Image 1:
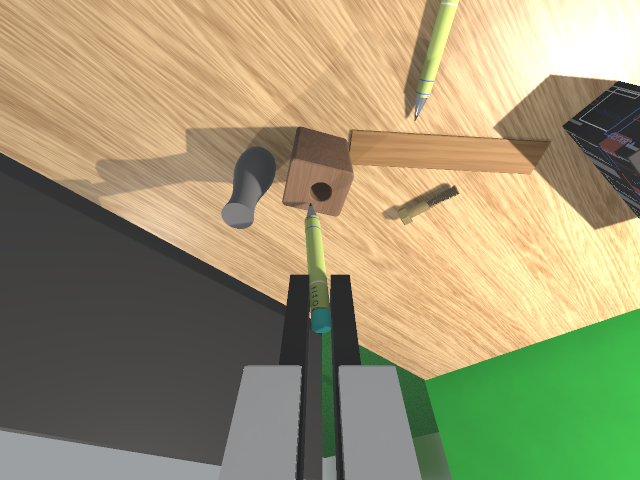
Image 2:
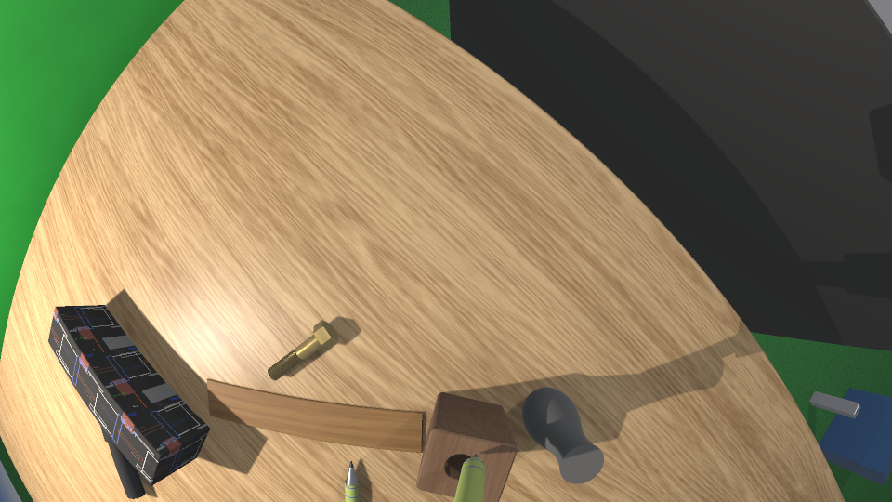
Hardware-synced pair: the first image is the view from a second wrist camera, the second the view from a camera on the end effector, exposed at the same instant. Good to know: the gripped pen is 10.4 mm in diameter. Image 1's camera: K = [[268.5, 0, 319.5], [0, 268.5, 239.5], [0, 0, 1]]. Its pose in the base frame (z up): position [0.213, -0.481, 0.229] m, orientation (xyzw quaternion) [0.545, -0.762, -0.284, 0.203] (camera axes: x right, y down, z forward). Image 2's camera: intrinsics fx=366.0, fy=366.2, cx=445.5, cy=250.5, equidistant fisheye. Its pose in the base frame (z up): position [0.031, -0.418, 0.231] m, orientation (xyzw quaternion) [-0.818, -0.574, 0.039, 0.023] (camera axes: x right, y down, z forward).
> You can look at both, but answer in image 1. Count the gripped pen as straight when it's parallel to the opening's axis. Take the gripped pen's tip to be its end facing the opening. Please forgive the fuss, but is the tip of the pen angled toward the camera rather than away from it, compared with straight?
Yes
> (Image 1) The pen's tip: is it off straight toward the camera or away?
Toward, by 7°.
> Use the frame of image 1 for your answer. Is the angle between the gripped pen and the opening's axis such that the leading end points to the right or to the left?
Left
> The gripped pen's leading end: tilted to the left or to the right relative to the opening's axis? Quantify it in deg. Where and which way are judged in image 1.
5 deg left
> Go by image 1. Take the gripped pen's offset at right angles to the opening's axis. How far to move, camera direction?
8.3 mm toward the camera.
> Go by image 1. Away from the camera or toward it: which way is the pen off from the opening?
away
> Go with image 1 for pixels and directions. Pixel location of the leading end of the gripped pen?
(310, 203)
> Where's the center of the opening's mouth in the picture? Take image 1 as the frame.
(320, 192)
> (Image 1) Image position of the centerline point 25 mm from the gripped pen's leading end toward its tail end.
(312, 228)
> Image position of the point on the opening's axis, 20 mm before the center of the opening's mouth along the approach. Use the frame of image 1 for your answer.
(320, 208)
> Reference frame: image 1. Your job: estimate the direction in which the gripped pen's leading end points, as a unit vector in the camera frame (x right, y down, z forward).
[-0.09, -0.74, 0.66]
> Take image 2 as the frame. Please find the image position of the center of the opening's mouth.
(460, 467)
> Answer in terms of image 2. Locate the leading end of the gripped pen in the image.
(475, 455)
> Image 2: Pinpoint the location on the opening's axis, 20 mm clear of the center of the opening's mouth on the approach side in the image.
(460, 487)
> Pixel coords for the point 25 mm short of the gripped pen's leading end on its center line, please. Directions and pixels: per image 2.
(473, 474)
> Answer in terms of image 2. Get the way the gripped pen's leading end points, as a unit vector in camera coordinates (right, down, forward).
[0.12, 0.21, 0.97]
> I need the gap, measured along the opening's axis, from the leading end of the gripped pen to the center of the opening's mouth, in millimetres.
1.8
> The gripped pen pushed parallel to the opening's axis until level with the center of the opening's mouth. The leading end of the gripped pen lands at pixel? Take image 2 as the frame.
(475, 453)
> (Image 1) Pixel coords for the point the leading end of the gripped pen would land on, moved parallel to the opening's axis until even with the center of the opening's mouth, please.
(310, 202)
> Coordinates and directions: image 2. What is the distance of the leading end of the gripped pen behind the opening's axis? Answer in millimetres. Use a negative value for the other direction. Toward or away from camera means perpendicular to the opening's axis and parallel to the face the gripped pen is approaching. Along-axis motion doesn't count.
-7.8
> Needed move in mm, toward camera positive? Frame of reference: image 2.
-7.8 mm
